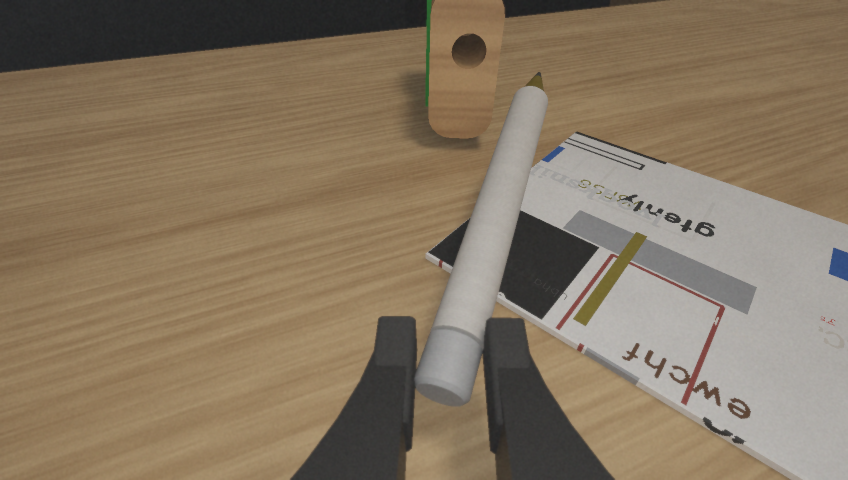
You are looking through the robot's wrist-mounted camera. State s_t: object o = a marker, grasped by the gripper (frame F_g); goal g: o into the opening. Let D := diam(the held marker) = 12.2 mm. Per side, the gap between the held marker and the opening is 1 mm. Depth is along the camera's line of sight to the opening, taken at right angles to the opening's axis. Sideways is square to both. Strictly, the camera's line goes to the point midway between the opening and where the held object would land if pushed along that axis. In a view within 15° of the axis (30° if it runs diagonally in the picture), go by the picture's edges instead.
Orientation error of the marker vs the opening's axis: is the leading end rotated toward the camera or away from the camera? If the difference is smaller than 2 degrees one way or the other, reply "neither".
toward
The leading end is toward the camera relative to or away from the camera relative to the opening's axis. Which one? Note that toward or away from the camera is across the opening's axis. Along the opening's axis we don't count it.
away
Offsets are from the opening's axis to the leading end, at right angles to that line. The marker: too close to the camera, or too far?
Too far
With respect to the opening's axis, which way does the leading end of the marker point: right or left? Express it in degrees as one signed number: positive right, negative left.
19
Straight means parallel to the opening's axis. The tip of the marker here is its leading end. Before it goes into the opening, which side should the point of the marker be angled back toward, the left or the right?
It should be angled back toward the left.
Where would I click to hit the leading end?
[539, 73]
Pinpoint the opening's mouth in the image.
[469, 51]
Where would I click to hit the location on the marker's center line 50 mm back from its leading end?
[512, 158]
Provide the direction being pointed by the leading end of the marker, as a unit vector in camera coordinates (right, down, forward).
[0.32, -0.74, 0.59]
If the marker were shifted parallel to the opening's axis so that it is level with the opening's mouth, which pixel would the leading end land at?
[531, 55]
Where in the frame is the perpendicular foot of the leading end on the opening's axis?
[471, 68]
